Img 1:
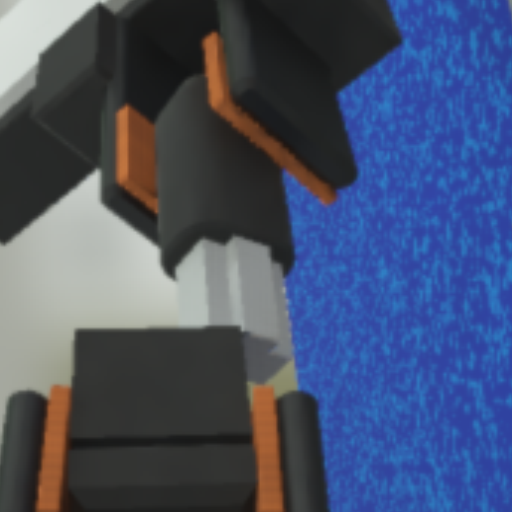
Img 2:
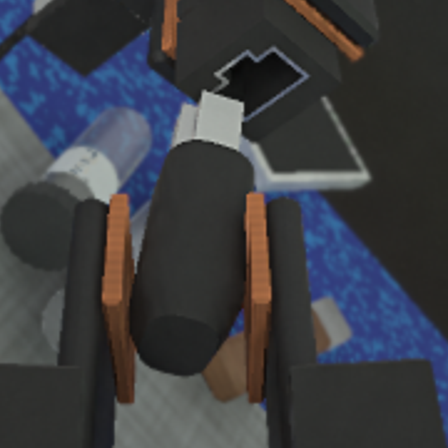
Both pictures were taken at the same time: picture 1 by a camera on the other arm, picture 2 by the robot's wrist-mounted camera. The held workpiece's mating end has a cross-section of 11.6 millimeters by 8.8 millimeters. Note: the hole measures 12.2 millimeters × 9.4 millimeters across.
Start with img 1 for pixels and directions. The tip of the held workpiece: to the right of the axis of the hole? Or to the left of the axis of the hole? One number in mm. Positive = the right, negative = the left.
9.4
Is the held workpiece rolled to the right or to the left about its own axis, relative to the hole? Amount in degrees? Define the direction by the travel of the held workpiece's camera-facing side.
29° right
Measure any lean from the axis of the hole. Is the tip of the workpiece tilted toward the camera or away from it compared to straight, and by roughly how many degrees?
Away from the camera, 9°
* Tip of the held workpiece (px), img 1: (237, 362)
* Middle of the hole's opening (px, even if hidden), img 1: (158, 382)
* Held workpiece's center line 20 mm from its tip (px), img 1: (225, 235)
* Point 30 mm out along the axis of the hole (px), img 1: (153, 222)
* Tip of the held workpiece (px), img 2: (212, 124)
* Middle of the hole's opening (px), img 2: (259, 84)
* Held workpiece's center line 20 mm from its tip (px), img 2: (199, 207)
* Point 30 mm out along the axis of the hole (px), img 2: (270, 232)
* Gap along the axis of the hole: 2.3 mm
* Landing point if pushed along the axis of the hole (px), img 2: (212, 114)
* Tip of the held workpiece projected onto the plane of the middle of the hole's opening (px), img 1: (239, 376)
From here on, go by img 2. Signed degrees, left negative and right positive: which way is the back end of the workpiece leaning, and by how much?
-6°
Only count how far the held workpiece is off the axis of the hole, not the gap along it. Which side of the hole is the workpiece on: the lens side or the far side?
the far side
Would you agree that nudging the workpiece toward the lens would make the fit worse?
No
